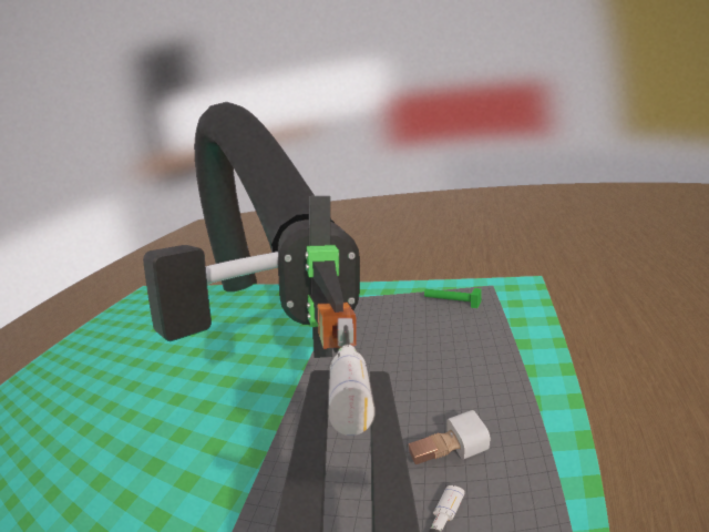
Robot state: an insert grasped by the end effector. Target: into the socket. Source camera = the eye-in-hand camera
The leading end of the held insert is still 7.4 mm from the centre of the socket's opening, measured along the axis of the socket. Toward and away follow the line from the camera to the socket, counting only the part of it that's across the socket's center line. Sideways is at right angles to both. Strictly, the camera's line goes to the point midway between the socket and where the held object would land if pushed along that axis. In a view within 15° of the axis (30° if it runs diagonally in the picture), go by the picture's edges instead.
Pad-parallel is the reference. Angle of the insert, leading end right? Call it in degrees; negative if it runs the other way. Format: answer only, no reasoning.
-2.5

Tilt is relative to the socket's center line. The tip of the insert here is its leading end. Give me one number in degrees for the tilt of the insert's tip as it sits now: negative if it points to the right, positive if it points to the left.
-8.1°

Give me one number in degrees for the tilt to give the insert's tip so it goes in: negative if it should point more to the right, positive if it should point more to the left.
+8.1°

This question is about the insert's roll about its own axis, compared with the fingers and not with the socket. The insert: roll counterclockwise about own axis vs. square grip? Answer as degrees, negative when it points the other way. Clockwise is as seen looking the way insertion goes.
0.1

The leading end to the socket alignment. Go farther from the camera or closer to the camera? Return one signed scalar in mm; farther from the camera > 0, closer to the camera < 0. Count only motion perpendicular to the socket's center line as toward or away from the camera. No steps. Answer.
5.0

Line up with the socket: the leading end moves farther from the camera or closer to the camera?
Farther

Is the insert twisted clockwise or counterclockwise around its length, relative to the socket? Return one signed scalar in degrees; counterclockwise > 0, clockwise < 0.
-1.7

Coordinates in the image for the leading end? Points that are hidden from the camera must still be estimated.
(345, 324)

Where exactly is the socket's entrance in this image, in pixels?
(339, 331)

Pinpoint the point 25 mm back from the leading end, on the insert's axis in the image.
(346, 344)

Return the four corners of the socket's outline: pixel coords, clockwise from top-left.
(332, 325), (346, 324), (346, 337), (332, 338)

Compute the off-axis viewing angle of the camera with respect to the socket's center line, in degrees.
21.7

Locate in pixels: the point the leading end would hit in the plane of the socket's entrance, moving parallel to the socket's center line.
(342, 319)

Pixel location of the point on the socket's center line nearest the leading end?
(342, 337)

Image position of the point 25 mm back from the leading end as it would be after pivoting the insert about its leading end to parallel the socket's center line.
(356, 344)
